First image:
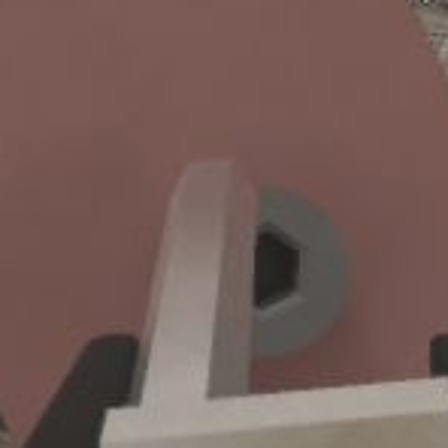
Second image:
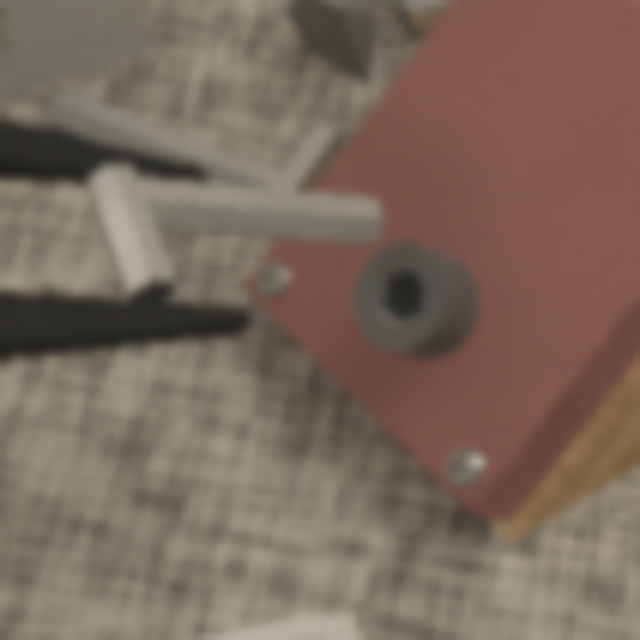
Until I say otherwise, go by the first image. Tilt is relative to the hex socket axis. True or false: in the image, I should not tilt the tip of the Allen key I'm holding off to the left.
False
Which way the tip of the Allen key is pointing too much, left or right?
It points too much to the right.
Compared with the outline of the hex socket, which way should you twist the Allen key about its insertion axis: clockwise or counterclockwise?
Twist it counterclockwise.
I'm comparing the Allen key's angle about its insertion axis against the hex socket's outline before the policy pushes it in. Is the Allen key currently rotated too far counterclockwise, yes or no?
No.
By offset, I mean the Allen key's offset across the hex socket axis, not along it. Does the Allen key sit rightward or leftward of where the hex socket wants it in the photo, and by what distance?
Leftward, 5.9 mm
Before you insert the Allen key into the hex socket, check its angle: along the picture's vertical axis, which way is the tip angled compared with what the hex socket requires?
Up
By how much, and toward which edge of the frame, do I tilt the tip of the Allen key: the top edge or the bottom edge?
20° toward the bottom edge
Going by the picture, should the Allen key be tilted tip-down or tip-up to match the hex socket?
tip-down
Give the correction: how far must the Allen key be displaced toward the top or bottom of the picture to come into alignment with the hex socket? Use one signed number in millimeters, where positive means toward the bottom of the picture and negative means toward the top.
+8.8 mm
